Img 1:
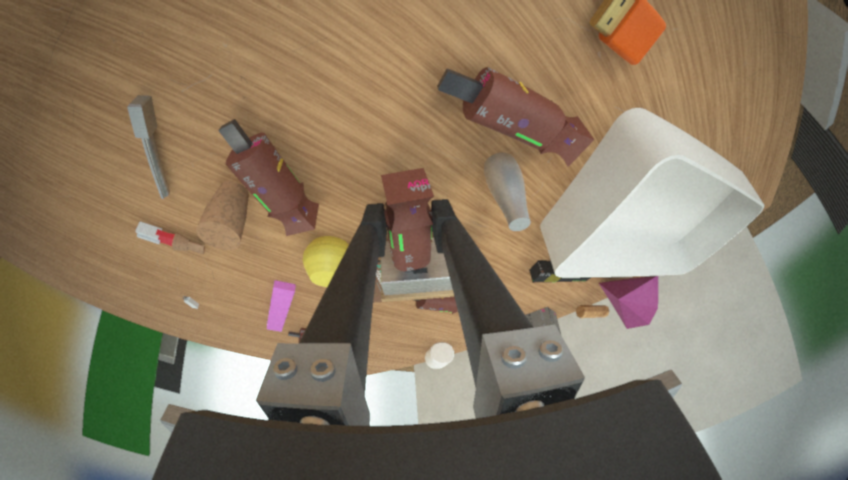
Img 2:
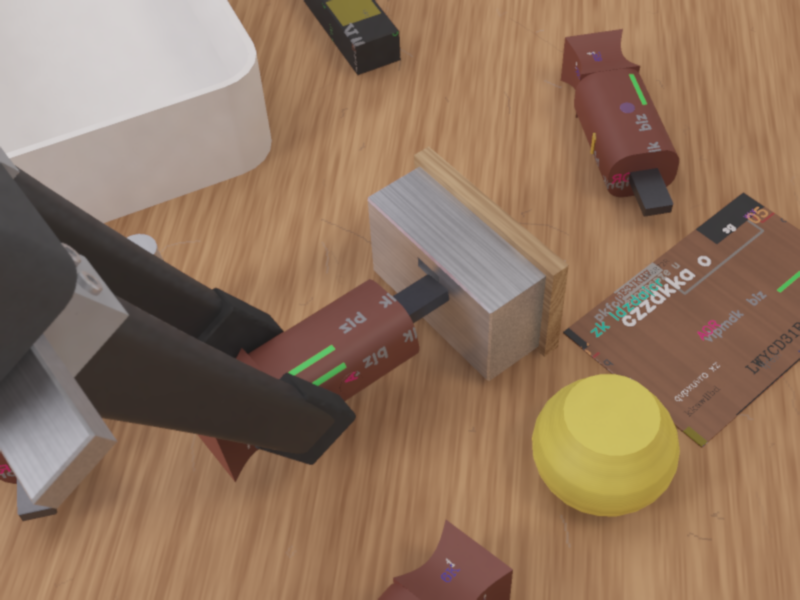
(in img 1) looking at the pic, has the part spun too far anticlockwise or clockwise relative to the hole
anticlockwise

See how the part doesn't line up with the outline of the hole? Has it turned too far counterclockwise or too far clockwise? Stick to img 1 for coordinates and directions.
counterclockwise

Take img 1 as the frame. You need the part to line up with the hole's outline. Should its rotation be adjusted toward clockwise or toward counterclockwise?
It should be adjusted toward clockwise.

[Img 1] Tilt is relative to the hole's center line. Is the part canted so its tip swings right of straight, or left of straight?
Left

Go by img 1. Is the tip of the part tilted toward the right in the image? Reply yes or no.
no

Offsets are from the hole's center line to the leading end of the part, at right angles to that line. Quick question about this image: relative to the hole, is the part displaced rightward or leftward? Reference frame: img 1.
It's displaced leftward.

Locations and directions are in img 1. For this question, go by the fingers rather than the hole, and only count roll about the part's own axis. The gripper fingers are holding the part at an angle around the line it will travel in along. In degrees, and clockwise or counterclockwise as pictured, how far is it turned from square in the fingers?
9 degrees, counterclockwise

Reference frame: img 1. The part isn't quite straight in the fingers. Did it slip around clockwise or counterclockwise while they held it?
It slipped around counterclockwise, 9 degrees.

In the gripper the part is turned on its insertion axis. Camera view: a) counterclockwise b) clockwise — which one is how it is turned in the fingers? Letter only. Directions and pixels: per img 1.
a

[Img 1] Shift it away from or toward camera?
Toward

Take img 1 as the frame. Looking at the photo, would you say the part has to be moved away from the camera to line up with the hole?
No

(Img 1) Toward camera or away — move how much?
1.2 mm toward the camera.
